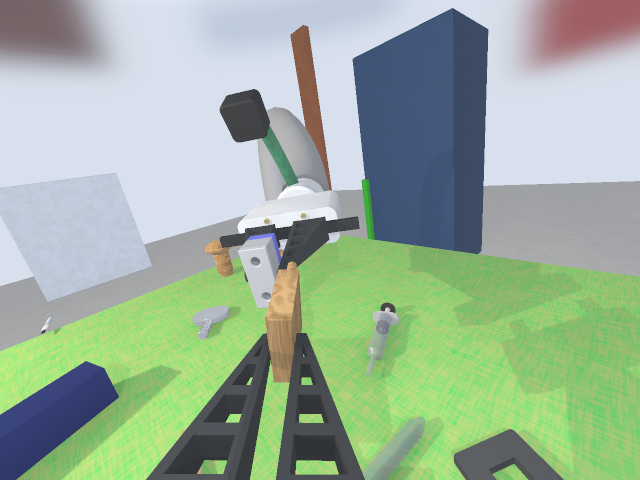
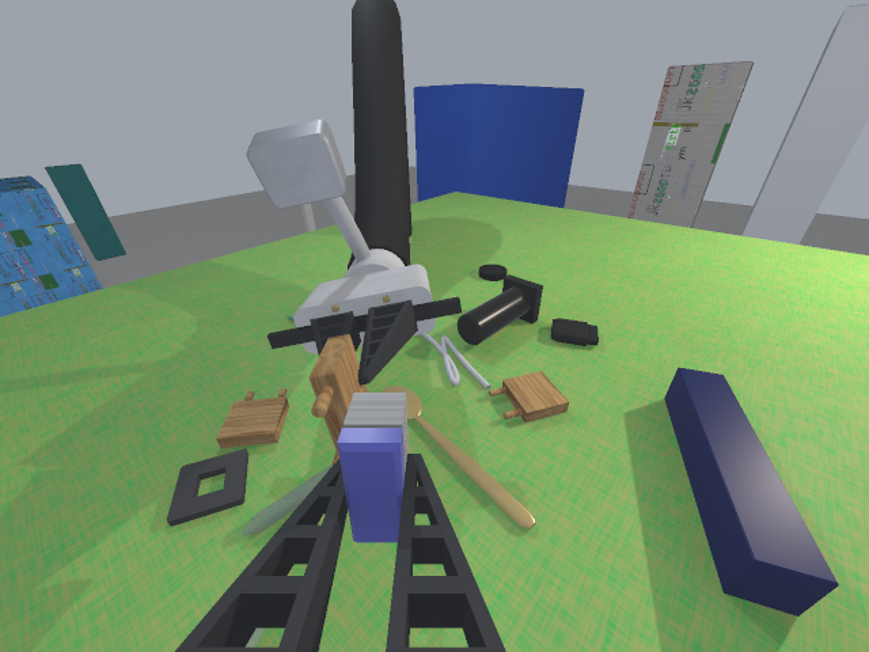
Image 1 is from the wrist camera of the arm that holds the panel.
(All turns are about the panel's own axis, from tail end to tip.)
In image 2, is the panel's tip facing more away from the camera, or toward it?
toward
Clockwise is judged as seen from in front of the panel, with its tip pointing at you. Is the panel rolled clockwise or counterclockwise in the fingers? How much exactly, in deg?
0.0°
